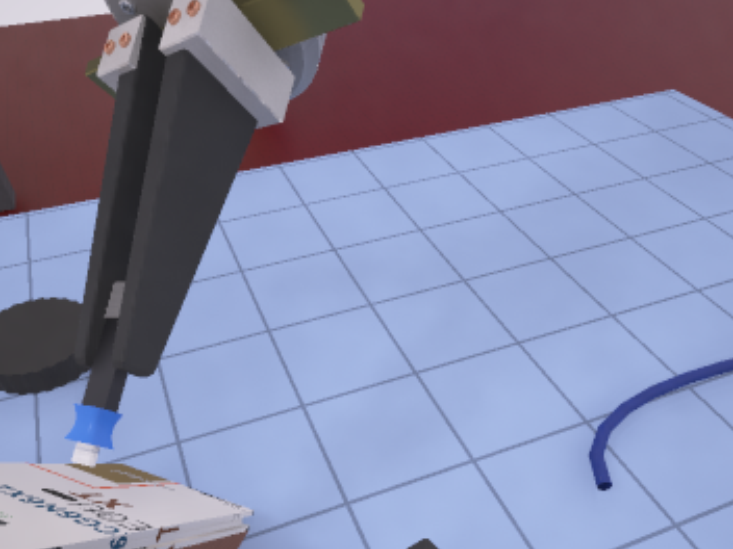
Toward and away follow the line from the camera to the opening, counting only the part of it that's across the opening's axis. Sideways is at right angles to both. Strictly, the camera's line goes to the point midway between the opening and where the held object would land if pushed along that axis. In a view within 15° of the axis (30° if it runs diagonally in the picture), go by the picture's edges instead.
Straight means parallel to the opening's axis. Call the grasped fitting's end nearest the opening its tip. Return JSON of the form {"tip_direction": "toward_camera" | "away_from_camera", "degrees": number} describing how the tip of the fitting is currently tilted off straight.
{"tip_direction": "toward_camera", "degrees": 9}
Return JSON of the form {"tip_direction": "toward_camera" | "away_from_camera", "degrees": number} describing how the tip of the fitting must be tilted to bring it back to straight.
{"tip_direction": "away_from_camera", "degrees": 9}
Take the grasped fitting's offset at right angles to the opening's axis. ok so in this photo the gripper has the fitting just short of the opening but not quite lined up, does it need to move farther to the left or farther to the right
farther to the left
